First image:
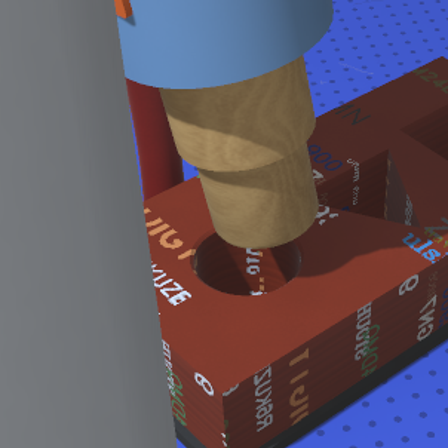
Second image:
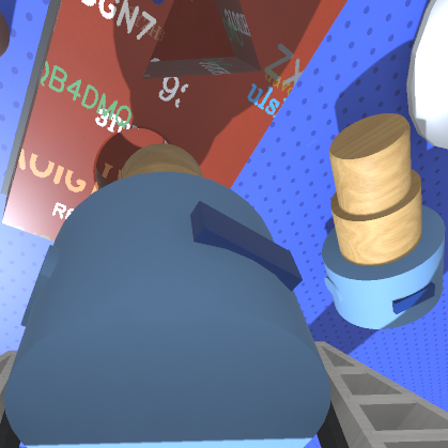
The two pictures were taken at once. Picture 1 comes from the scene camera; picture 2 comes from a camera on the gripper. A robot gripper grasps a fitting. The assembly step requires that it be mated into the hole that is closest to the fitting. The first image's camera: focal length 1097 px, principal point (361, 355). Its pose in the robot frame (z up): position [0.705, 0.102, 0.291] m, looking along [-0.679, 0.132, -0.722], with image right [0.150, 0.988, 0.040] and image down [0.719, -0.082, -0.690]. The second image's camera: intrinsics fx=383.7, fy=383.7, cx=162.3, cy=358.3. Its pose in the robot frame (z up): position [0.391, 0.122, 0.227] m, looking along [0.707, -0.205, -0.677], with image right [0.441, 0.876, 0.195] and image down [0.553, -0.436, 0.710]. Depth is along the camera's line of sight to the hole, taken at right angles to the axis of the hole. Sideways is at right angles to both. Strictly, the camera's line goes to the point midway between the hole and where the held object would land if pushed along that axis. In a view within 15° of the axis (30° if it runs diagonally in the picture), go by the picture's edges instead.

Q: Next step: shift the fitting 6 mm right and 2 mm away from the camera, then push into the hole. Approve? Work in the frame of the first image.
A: No. That move goes the wrong way. Tilt the fitting's rear end 10 deg right and 3 deg toward the camera, pivoting on its tip. Move the fitting 6 mm left and 2 mm away from the camera. Then guide it straight in.
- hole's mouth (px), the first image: (247, 256)
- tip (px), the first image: (266, 216)
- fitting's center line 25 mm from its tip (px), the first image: (249, 144)
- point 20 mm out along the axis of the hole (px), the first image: (244, 204)
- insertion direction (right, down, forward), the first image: [-0.04, 0.69, 0.72]
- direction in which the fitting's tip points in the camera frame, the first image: [0.14, 0.71, 0.69]
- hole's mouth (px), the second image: (137, 174)
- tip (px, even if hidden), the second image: (161, 188)
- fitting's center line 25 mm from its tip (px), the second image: (162, 221)
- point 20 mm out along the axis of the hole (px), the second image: (145, 196)
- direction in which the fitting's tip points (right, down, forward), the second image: [-0.01, -0.73, 0.68]
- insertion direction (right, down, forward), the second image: [-0.20, -0.71, 0.68]
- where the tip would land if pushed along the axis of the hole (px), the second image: (153, 171)
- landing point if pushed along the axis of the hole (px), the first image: (268, 259)

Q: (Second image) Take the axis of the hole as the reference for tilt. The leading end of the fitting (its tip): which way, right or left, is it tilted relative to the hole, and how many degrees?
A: Right, 10°

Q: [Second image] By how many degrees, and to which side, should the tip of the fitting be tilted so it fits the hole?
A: 10° to the left
